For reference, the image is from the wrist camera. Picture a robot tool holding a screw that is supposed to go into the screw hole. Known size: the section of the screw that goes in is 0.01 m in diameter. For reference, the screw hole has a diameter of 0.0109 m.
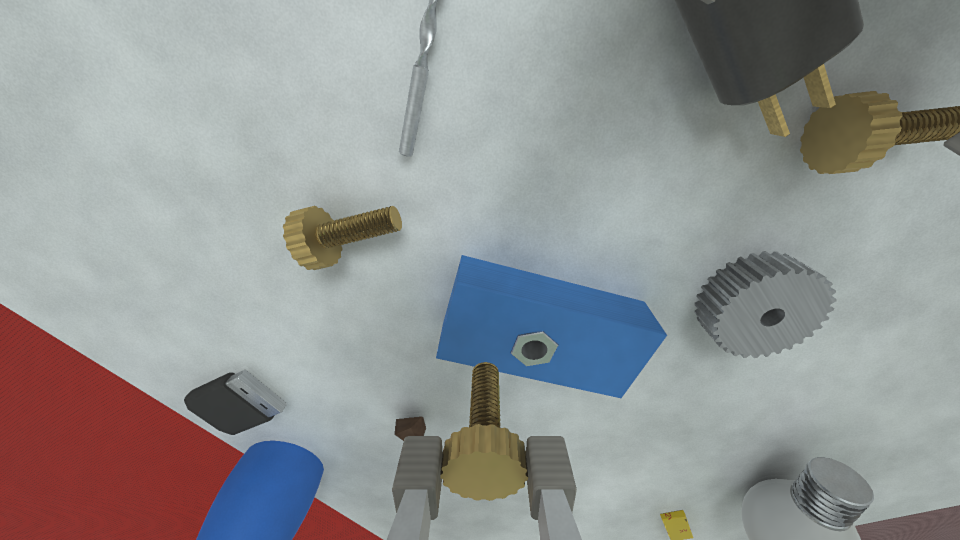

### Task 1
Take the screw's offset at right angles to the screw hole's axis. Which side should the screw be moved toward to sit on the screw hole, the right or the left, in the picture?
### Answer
right
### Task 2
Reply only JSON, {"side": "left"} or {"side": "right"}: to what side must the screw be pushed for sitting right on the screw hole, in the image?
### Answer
{"side": "right"}
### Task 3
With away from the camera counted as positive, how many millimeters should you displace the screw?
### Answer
6.1 mm
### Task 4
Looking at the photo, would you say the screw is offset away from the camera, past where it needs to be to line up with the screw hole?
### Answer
No
